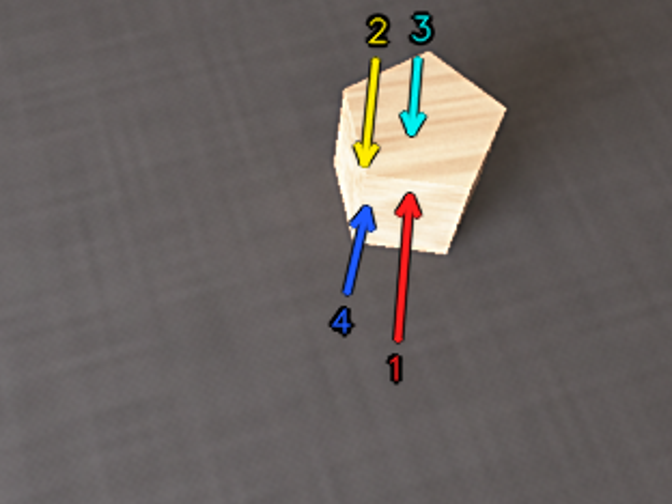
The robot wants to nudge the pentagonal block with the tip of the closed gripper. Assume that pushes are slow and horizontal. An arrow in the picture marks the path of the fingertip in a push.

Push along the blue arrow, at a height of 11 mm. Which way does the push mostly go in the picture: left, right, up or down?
up

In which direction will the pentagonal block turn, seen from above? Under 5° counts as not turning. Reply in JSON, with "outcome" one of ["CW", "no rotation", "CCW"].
{"outcome": "CW"}
